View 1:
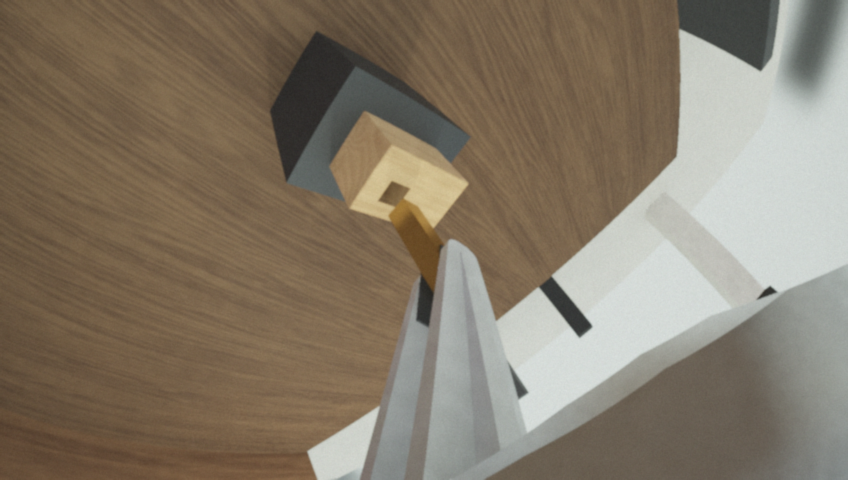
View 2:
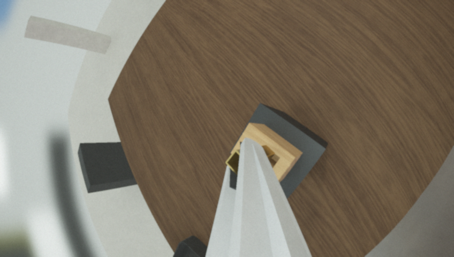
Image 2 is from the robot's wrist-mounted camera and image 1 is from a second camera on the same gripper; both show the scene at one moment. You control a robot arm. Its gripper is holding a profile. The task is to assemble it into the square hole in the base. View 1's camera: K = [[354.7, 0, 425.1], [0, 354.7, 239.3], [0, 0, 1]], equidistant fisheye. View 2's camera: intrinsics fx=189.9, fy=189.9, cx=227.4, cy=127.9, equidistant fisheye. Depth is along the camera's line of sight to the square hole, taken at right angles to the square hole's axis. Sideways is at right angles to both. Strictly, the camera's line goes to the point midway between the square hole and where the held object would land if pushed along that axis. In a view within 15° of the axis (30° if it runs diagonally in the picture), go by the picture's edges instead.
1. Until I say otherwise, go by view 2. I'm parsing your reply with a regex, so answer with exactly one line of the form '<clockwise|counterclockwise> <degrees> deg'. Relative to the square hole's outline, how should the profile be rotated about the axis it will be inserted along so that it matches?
counterclockwise 6 deg
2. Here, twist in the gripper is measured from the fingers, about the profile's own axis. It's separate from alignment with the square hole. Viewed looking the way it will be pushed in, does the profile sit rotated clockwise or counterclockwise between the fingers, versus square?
clockwise
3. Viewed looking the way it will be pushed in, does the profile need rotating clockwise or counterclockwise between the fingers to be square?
counterclockwise
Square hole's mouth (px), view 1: (394, 194)
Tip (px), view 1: (403, 211)
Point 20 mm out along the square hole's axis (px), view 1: (414, 224)
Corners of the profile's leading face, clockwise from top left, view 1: (402, 198), (419, 206), (403, 223), (387, 216)
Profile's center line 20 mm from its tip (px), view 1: (423, 243)
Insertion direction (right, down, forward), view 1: [-0.43, -0.65, 0.62]
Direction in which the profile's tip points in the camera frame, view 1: [-0.42, -0.66, 0.62]
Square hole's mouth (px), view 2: (271, 159)
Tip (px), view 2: (266, 153)
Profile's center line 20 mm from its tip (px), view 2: (256, 156)
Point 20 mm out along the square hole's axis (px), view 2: (261, 162)
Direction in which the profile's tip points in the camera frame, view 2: [0.52, 0.02, 0.86]
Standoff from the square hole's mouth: 6.1 mm
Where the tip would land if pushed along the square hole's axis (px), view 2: (269, 153)
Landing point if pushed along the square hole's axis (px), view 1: (397, 202)
